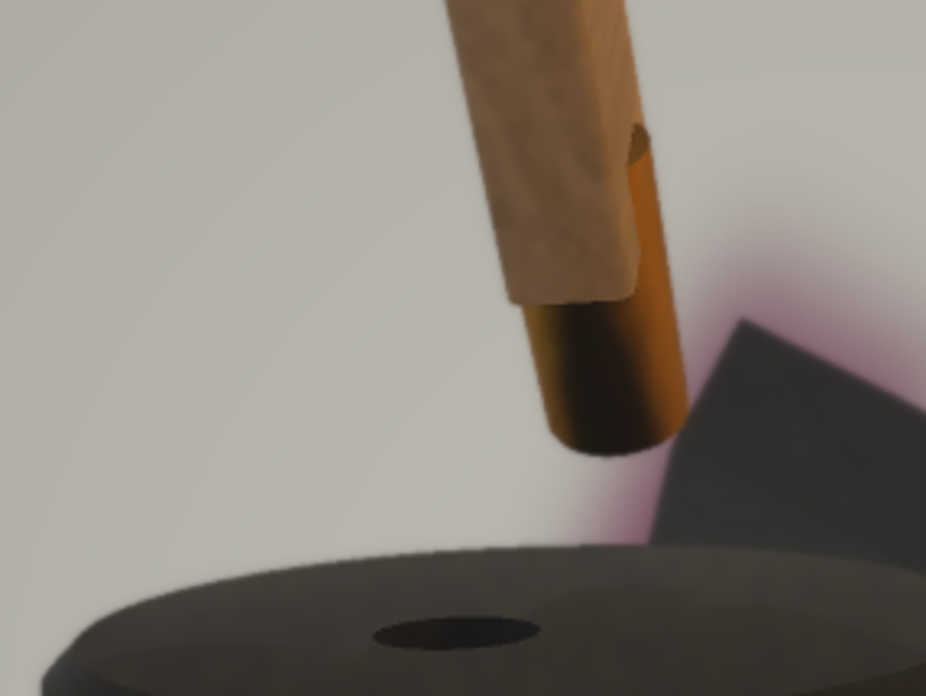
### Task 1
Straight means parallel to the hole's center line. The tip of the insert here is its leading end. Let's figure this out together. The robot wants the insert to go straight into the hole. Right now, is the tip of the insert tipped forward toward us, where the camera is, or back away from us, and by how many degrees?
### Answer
Back away from us, 28 degrees.

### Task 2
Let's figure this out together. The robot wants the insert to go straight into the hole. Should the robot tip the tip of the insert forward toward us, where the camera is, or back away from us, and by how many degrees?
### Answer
Forward toward us, 28 degrees.

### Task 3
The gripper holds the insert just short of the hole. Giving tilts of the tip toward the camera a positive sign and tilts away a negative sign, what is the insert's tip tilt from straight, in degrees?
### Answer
-28°

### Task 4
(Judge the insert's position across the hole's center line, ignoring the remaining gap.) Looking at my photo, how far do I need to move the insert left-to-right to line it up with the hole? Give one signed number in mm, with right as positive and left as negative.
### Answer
-6.4 mm

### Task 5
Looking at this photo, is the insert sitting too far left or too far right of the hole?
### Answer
It's sitting too far right.

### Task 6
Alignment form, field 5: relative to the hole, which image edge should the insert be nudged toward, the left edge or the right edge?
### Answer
Left edge

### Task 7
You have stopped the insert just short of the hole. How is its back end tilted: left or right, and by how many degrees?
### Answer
Left, 9°

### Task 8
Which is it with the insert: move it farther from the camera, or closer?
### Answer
Move it closer to the camera, 6.0 mm.
